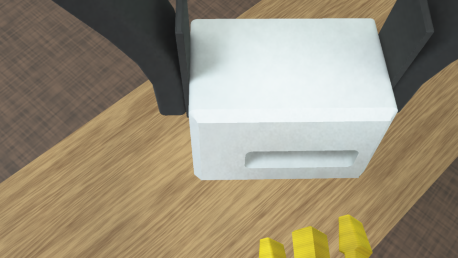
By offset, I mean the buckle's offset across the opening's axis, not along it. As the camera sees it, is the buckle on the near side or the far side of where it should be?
the far side
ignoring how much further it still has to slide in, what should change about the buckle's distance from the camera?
make it closer
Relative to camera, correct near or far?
Near
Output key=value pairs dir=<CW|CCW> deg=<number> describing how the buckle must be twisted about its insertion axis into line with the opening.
dir=CW deg=39
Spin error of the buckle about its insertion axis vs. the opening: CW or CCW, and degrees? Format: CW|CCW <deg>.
CCW 39
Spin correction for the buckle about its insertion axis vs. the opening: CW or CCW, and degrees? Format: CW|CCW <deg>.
CW 39
